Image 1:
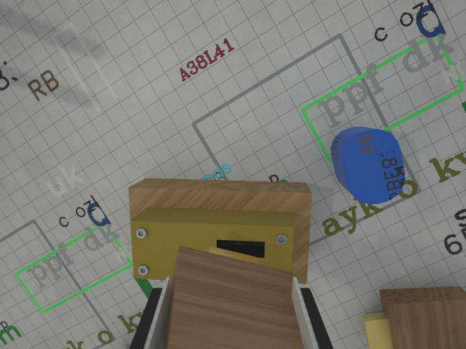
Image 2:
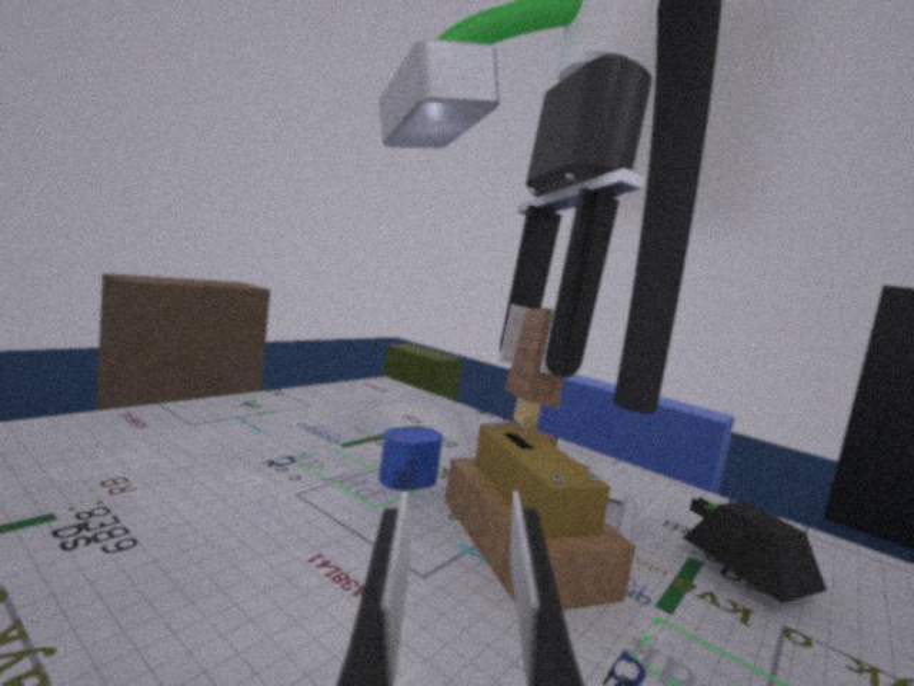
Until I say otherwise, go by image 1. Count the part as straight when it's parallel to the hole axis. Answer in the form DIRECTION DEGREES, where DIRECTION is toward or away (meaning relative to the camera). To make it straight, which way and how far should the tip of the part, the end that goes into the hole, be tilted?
away 6
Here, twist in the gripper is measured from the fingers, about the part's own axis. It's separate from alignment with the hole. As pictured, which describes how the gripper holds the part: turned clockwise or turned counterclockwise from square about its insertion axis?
It's held turned clockwise from square.
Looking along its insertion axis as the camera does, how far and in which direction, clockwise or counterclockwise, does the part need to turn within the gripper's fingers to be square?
It needs to turn 15° counterclockwise in the fingers.
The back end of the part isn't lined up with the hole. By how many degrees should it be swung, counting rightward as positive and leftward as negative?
-7°
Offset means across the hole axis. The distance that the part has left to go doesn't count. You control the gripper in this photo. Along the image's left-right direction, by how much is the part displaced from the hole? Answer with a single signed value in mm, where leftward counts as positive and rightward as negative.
+3.0 mm
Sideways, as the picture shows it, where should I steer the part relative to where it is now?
Further right
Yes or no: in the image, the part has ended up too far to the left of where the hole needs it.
Yes
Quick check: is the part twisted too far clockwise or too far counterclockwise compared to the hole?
clockwise
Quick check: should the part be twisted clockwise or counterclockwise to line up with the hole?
counterclockwise
